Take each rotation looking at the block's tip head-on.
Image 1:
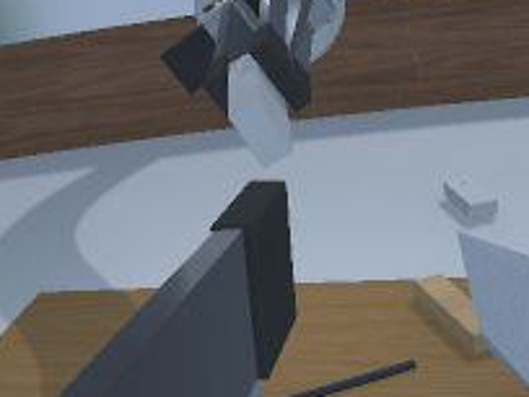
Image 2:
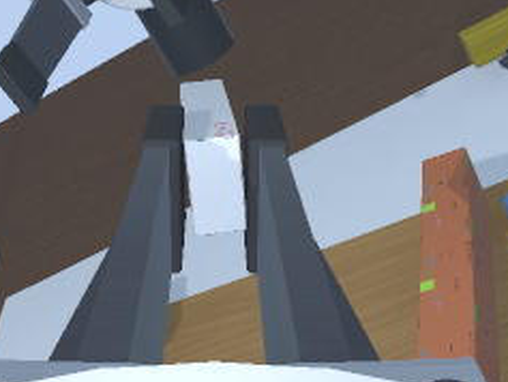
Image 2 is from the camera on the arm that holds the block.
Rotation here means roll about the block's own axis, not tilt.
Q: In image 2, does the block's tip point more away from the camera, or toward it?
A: away

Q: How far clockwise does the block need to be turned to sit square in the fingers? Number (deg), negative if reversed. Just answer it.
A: -5
